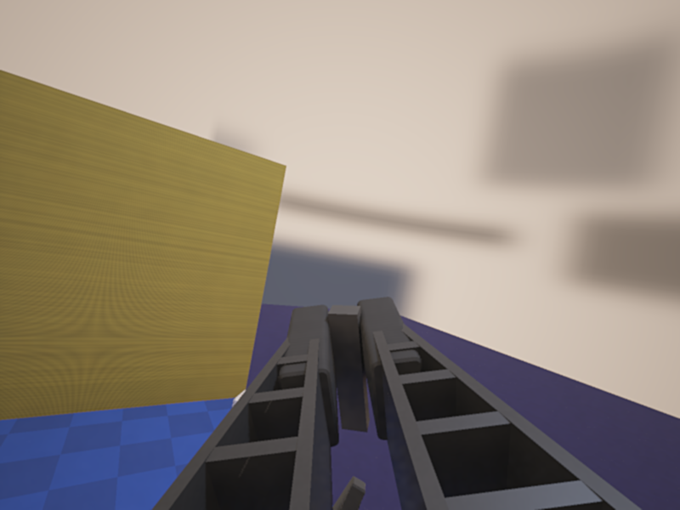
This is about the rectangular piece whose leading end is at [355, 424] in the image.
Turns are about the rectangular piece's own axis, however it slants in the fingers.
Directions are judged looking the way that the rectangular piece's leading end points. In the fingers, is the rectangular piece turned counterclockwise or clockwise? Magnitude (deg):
17° clockwise

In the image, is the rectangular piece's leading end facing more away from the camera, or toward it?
away
